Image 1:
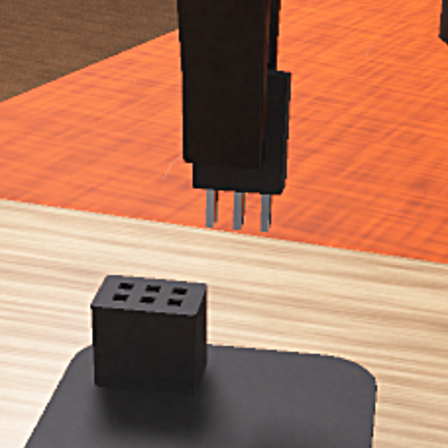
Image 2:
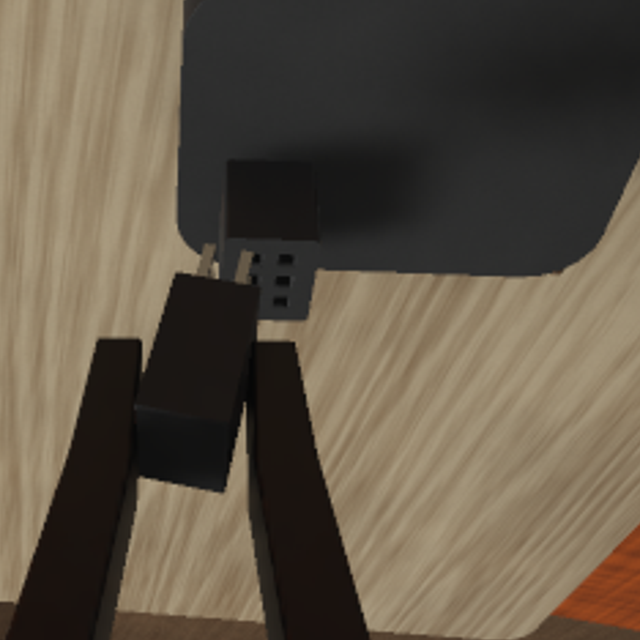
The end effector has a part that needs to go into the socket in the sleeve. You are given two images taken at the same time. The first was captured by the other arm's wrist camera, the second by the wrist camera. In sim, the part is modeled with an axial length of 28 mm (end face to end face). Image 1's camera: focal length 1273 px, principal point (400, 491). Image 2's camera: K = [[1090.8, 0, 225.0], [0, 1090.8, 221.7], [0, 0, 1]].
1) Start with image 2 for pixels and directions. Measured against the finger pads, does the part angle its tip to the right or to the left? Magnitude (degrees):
11.4° right

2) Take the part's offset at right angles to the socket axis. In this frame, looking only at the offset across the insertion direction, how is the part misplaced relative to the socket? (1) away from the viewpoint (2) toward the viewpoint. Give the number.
2

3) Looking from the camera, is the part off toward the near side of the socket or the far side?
Near side

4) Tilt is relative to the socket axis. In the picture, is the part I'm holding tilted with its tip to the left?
No

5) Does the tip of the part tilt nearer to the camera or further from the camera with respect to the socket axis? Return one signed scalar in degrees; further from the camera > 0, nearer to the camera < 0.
0.7

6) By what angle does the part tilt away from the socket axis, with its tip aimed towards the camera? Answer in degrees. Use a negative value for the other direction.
-0.7
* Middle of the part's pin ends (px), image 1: (238, 226)
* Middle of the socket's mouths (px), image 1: (150, 294)
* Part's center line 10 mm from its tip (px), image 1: (240, 172)
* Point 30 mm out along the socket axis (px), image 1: (146, 137)
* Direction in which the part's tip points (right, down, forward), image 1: [-0.08, 0.93, 0.37]
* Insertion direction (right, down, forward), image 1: [-0.09, 0.83, 0.55]
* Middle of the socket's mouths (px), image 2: (267, 281)
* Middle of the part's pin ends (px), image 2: (227, 276)
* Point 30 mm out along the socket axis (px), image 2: (273, 451)
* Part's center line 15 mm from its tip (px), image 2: (204, 363)
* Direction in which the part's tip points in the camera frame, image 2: [0.20, -0.71, 0.67]
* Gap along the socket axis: 12 mm
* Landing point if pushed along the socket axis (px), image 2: (227, 211)
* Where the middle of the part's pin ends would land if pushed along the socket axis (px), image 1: (237, 286)
